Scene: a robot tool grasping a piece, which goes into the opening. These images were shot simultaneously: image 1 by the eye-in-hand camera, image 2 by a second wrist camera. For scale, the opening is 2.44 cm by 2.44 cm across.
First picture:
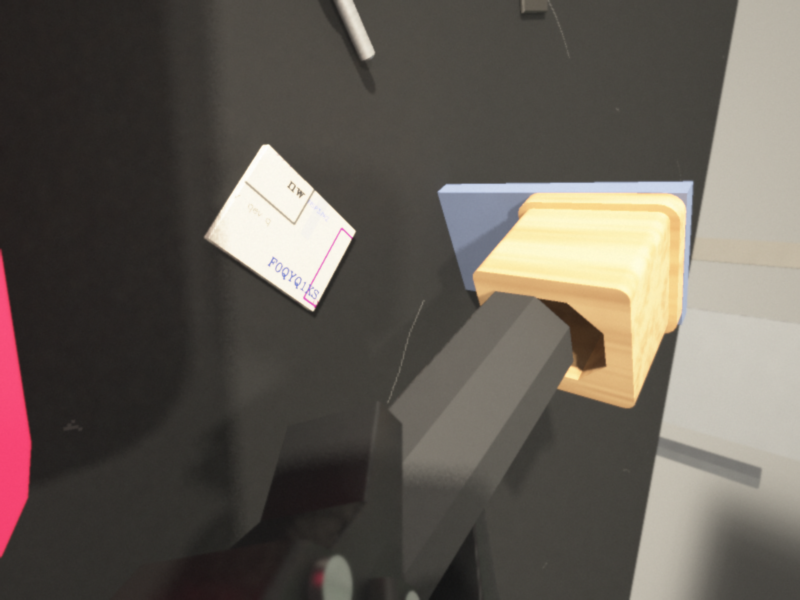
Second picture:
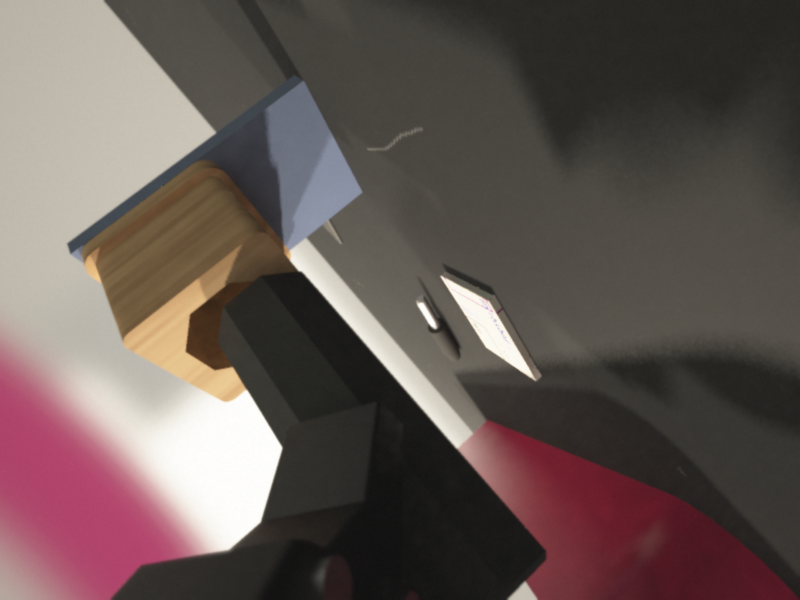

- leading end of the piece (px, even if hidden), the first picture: (523, 332)
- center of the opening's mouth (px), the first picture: (551, 339)
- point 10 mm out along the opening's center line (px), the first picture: (533, 368)
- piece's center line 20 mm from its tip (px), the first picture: (482, 387)
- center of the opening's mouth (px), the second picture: (243, 326)
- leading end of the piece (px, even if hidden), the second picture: (270, 313)
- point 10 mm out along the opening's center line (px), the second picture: (261, 353)
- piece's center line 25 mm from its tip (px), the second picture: (326, 389)
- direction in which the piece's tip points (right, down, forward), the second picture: [-0.60, -0.60, 0.53]
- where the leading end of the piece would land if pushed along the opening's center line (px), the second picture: (268, 311)
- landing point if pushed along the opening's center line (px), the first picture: (525, 330)

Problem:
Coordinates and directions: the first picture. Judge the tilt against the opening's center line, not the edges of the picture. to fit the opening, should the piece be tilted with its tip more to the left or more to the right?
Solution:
left

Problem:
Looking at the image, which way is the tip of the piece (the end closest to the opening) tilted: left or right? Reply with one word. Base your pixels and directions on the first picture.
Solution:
right

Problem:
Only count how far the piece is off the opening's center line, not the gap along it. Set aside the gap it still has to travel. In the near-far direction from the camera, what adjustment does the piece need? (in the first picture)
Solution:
Move it nearer the camera.

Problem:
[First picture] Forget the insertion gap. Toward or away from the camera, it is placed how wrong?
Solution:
Too far away from the camera

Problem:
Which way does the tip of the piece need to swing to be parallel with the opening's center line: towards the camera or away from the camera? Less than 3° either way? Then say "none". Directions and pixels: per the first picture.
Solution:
towards
